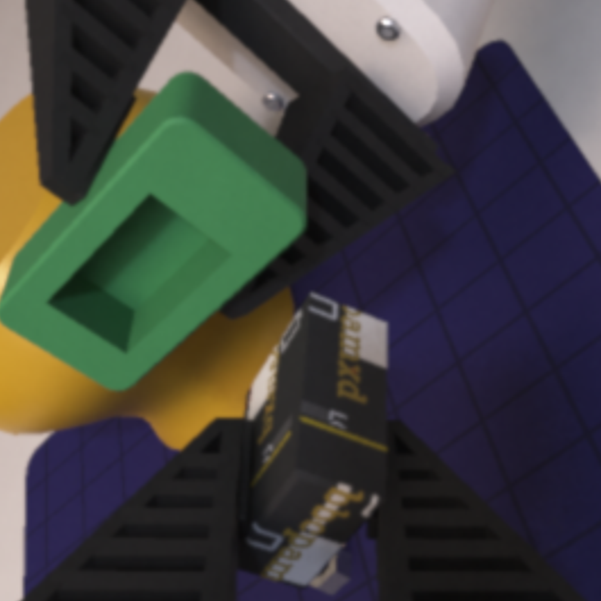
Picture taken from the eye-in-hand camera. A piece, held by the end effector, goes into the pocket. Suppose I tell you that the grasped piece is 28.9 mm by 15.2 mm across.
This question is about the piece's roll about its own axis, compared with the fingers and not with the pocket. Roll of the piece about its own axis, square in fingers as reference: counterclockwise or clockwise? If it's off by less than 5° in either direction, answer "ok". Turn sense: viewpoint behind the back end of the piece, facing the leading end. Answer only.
Clockwise
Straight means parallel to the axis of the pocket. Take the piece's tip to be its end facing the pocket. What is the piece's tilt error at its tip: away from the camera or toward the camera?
The tip is off by 3.2° toward the camera.
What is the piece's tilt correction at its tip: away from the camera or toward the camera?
The tip needs 3.2° away from the camera.
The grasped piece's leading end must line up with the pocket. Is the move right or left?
Left
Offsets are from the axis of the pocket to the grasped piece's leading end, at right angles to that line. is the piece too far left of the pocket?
no
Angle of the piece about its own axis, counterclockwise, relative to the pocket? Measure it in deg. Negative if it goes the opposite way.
17.7
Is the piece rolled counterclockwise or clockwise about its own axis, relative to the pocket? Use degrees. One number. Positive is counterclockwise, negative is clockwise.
17.7
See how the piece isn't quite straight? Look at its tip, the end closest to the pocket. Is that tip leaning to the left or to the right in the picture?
Right
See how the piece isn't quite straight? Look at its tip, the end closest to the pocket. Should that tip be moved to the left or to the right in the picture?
Left
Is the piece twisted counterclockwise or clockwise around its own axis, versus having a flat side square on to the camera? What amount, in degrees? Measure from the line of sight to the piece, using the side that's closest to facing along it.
Clockwise, 22.6°
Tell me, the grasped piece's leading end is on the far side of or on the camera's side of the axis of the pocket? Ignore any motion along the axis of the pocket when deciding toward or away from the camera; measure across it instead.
Far side
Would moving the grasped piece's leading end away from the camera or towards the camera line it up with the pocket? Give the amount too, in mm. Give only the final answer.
Towards, 10 mm
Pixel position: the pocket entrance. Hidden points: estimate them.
(137, 279)
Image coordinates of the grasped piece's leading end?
(314, 356)
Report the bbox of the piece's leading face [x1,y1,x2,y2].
[253, 293, 380, 411]
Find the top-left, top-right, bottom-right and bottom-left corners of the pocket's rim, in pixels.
(150, 192), (232, 254), (126, 354), (45, 302)
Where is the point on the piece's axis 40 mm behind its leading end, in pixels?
(301, 528)
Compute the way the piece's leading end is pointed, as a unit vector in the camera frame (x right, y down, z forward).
[0.03, -0.77, 0.64]
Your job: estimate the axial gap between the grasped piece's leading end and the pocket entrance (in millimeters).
4 mm
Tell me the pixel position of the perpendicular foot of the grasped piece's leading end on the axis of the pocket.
(134, 292)
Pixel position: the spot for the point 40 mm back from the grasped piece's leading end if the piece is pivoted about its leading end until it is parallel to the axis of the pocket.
(315, 521)
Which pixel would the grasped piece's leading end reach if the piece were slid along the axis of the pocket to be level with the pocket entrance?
(314, 343)
